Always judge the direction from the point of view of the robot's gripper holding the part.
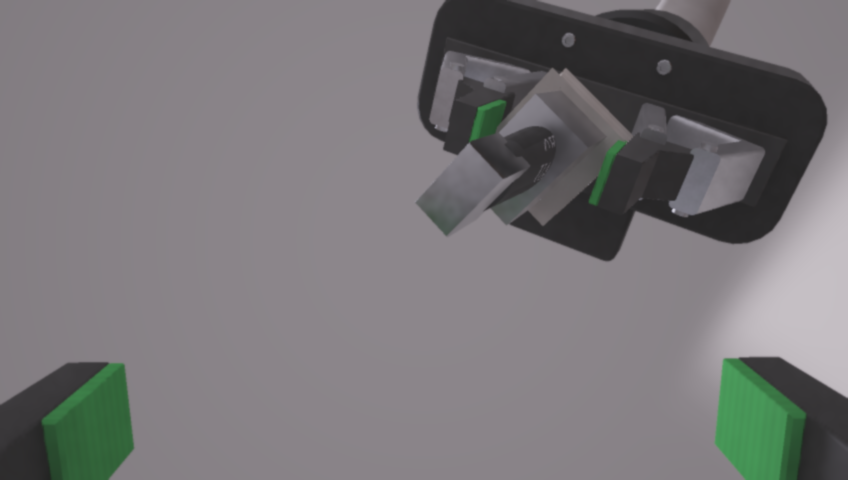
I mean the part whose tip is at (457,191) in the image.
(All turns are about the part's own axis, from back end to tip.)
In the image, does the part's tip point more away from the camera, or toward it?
toward

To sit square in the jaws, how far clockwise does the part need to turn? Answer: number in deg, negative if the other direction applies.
27
